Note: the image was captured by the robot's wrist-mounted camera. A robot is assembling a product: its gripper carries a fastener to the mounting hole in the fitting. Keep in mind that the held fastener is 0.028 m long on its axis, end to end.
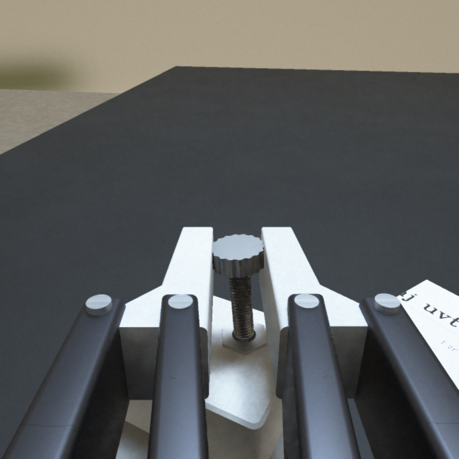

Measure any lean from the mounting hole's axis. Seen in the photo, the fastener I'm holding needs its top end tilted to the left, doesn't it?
No
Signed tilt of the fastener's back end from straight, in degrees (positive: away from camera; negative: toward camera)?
+3°
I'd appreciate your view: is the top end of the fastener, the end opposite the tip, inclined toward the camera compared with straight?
No
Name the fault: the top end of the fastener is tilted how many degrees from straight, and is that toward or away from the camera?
3 degrees away from the camera
